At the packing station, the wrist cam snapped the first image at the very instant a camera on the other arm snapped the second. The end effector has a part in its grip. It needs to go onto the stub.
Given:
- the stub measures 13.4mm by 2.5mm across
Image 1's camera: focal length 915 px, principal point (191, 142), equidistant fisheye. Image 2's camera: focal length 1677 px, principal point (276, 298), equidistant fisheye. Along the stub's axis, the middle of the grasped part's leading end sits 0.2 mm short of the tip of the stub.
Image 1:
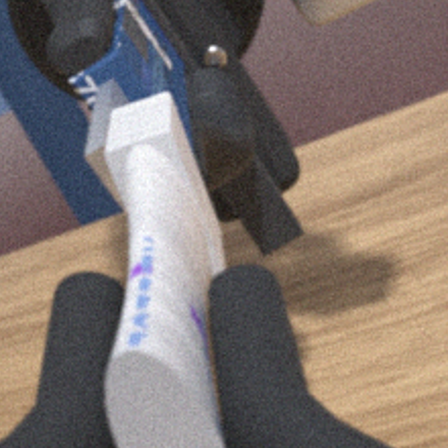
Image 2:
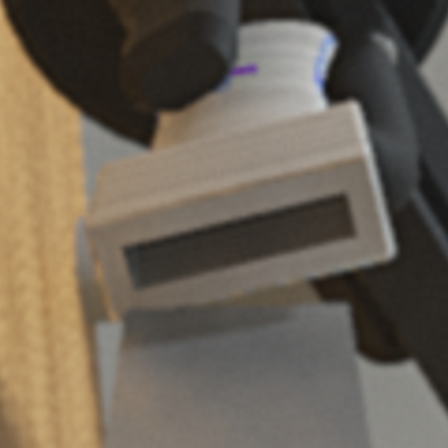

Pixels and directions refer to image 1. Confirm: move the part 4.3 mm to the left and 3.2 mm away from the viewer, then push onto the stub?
No. Turn the part 13° anticlockwise, as seen from its tail end. Then make that move, and slide it straight on.
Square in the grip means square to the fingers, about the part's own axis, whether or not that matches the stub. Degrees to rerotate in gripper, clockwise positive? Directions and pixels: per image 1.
+17°
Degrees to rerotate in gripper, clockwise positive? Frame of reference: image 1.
+17°
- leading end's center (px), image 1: (166, 172)
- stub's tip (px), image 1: (128, 197)
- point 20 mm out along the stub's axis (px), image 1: (123, 285)
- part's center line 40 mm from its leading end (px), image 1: (170, 386)
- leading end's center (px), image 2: (239, 241)
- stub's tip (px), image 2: (236, 325)
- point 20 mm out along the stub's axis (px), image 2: (236, 219)
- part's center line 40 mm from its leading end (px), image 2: (239, 84)
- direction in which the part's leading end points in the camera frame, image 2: [0.02, 0.36, -0.93]
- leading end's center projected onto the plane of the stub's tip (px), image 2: (239, 242)
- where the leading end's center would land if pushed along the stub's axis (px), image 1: (166, 171)
